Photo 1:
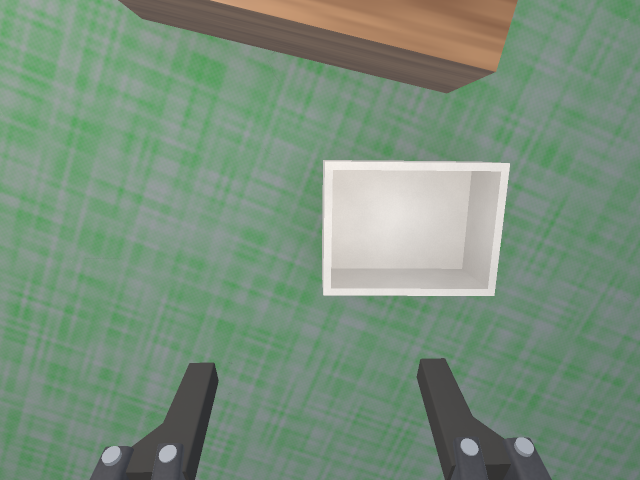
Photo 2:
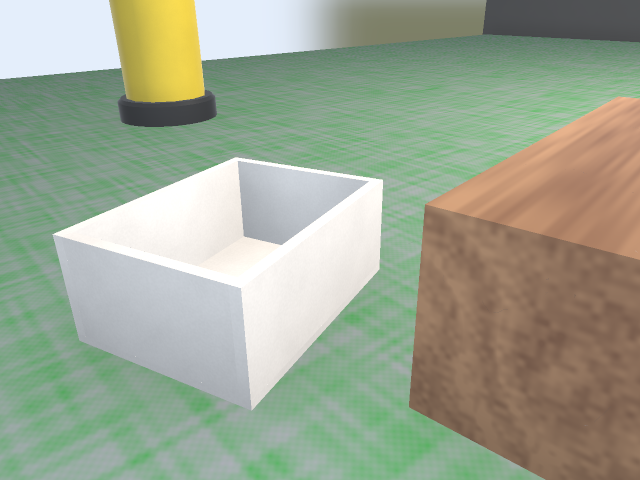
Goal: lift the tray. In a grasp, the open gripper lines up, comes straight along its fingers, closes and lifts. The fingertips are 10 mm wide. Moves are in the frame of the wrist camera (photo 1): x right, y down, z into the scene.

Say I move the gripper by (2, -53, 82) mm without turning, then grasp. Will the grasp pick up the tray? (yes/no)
yes
